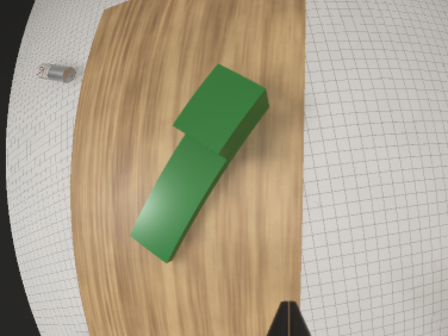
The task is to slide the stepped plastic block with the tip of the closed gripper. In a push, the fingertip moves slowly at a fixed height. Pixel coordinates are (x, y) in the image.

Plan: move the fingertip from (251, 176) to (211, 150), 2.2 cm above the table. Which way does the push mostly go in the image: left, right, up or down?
left

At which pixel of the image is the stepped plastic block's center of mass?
(204, 145)

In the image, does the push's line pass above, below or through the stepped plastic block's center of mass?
Through it

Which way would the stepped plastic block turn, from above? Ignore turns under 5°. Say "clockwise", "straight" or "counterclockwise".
straight
